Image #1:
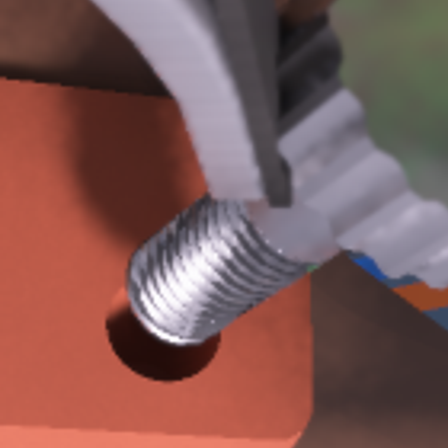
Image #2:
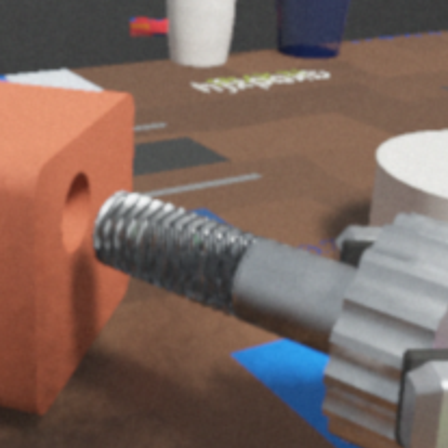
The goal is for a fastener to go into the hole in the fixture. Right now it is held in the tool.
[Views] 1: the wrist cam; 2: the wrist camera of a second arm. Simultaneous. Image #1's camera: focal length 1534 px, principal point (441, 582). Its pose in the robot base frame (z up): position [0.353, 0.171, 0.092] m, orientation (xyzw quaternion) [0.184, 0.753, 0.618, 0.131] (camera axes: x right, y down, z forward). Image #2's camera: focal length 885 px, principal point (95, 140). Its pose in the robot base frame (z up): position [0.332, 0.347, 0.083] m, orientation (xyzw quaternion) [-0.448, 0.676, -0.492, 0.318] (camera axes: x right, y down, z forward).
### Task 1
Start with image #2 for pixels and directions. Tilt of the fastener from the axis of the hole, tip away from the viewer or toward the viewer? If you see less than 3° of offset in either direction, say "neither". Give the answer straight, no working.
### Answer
Away
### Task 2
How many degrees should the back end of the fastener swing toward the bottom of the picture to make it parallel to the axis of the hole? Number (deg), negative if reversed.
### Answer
-9
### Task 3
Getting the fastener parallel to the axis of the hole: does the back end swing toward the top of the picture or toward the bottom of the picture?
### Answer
Up
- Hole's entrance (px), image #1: (164, 327)
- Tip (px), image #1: (173, 292)
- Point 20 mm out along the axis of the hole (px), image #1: (188, 253)
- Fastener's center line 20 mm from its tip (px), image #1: (272, 221)
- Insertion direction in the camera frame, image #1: [-0.28, 0.20, 0.94]
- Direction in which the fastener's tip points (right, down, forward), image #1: [-0.61, 0.20, 0.77]
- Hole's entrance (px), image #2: (76, 211)
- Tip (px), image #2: (114, 227)
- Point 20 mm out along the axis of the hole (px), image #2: (205, 230)
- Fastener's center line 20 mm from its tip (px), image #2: (227, 269)
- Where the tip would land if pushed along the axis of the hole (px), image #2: (76, 221)
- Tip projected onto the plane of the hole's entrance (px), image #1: (166, 313)
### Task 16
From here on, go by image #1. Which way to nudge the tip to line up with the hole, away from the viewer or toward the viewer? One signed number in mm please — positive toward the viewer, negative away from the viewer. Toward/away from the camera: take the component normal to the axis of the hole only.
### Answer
+1.6
